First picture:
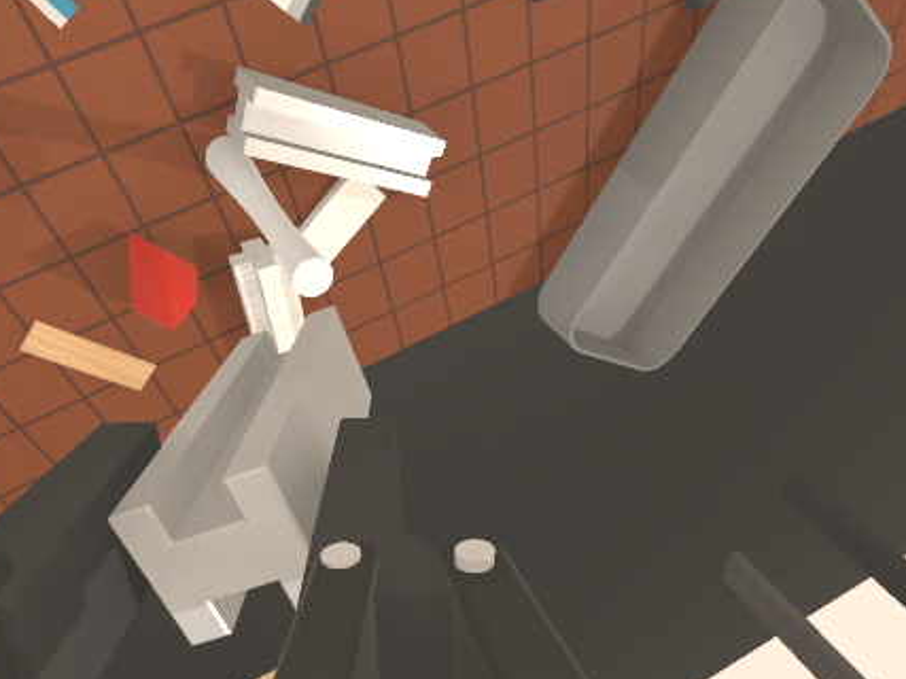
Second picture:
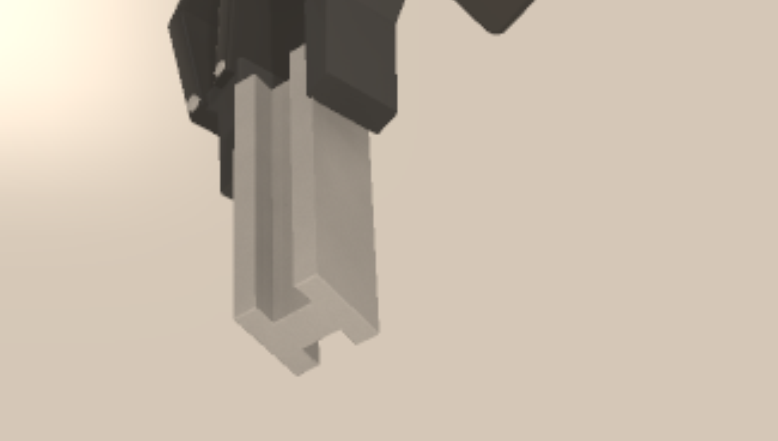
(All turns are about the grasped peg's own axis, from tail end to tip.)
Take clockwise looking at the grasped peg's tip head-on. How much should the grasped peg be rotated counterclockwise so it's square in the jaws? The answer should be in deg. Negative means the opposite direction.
19

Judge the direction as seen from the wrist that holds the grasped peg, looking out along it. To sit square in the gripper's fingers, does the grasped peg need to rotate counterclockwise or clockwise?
Clockwise

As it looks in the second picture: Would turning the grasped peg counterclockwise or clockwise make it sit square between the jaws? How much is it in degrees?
Counterclockwise, 19°

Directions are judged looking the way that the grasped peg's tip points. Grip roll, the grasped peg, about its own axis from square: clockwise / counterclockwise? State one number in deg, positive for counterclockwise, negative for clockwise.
19
